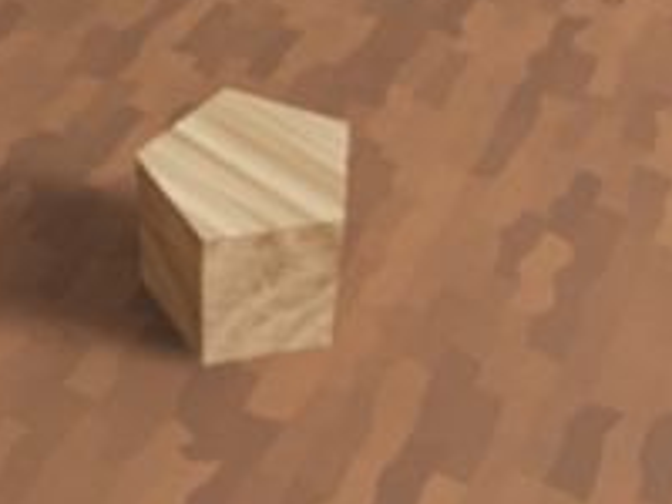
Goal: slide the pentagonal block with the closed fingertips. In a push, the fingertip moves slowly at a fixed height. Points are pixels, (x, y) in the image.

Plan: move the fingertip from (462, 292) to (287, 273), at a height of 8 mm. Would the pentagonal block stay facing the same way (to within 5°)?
Yes.
